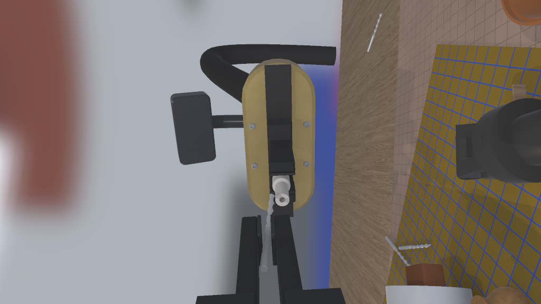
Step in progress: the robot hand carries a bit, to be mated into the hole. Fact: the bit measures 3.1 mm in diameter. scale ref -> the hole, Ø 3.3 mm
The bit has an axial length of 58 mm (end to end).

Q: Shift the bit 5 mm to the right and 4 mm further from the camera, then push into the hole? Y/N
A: No. Swing the bit's back end 3° to the right, pivoting on its leading end. Then make that move, and push it straight in.

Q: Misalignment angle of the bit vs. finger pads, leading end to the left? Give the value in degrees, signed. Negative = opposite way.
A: -6

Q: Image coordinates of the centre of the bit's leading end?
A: (272, 195)

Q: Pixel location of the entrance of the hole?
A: (282, 199)

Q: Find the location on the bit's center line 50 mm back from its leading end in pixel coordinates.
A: (265, 255)

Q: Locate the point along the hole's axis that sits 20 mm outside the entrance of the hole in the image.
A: (283, 219)

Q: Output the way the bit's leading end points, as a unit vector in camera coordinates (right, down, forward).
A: [0.06, -0.34, 0.94]

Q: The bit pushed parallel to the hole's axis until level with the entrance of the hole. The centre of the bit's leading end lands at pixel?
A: (272, 193)

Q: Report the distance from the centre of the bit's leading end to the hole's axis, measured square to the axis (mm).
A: 7 mm
